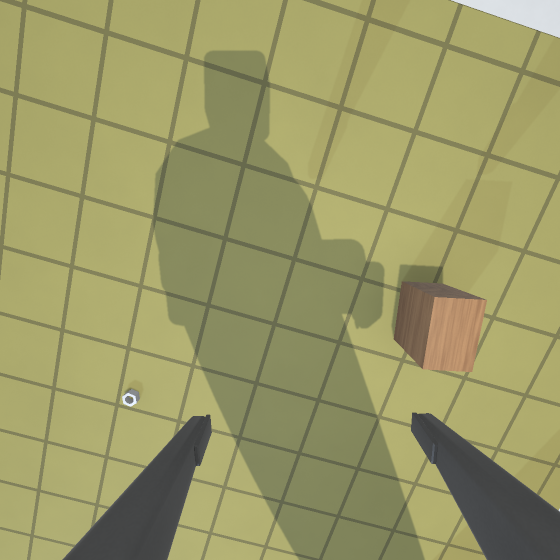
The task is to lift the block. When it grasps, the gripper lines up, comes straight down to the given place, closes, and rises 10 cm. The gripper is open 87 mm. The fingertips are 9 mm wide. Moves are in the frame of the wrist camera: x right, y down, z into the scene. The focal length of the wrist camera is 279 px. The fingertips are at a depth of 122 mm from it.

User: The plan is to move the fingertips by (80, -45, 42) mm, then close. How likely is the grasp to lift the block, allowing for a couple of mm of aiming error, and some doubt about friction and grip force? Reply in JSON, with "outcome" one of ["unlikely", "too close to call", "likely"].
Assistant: {"outcome": "likely"}

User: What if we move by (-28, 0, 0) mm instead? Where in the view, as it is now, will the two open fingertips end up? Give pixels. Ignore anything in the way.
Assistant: (148, 423) and (347, 421)

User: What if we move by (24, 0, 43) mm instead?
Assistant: (269, 386) and (416, 384)

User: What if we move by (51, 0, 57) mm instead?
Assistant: (313, 377) and (449, 375)
